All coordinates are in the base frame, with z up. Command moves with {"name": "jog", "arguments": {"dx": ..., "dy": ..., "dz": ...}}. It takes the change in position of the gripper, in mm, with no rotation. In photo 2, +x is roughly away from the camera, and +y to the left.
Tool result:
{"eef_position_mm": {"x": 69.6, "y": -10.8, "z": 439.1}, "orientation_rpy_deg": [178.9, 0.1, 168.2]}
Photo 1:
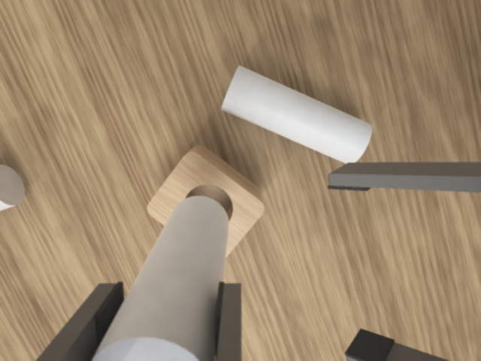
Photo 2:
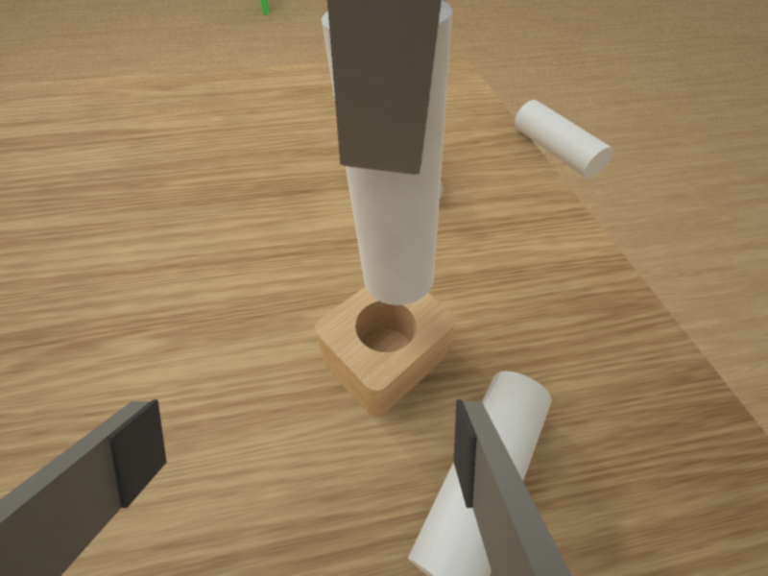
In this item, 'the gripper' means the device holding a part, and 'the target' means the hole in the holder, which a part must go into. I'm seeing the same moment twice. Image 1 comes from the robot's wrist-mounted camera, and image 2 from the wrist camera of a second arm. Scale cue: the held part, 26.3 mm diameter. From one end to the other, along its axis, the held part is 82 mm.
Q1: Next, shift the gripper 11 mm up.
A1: {"name": "jog", "arguments": {"dx": 0.0, "dy": 0.0, "dz": 11.0}}
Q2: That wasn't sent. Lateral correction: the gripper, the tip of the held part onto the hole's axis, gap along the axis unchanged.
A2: {"name": "jog", "arguments": {"dx": 0.8, "dy": 4.4, "dz": 0.0}}
